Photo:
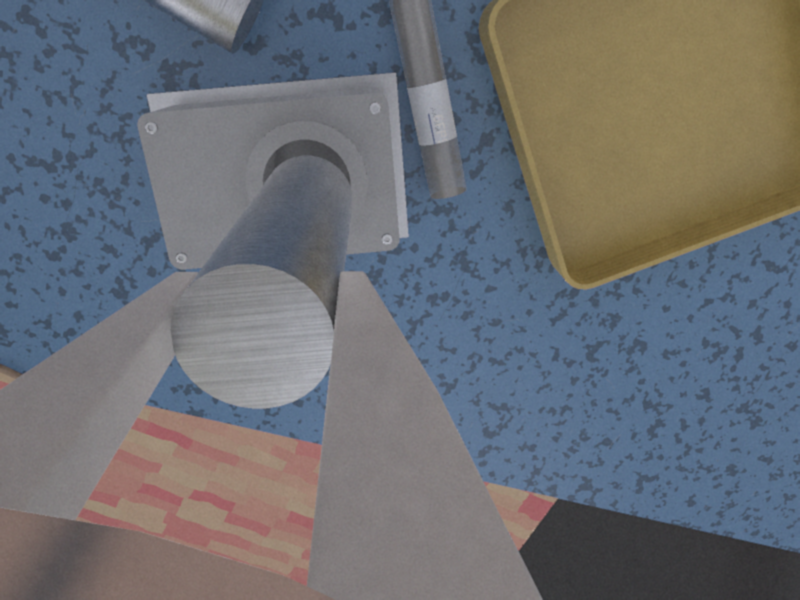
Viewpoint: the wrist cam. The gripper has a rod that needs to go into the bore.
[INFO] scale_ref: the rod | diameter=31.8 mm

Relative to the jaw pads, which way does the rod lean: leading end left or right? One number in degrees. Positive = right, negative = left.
0.9
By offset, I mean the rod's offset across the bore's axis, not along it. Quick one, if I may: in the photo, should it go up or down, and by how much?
Down, 0.6 mm
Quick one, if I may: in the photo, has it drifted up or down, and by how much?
Up, 0.6 mm
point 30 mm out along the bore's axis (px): (299, 201)
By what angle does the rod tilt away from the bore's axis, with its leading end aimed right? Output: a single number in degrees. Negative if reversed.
0.9
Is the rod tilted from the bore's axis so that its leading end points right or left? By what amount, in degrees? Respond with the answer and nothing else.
0.9° right
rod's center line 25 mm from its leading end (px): (301, 219)
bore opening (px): (306, 184)
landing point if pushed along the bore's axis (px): (315, 182)
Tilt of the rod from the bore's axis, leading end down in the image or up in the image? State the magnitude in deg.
1.0° up
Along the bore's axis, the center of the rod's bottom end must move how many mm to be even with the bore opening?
Can't tell exactly from nearly end-on: probably 27 to 53 mm. A side view would help.
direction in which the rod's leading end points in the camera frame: [-0.04, -0.40, 0.92]
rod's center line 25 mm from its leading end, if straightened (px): (302, 217)
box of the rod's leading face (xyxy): [264, 155, 352, 241]
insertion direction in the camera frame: [-0.05, -0.39, 0.92]
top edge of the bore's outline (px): (304, 139)
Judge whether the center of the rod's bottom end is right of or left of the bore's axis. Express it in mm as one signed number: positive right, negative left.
3.4
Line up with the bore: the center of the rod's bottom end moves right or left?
left
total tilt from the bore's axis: 1.3°
